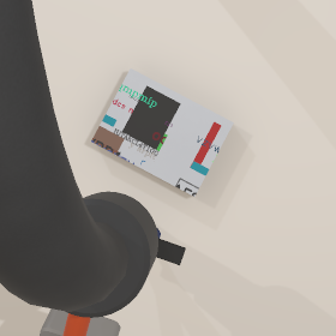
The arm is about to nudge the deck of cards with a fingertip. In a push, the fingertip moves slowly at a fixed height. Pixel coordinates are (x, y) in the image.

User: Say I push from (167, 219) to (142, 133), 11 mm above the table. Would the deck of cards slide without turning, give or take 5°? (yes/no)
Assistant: no
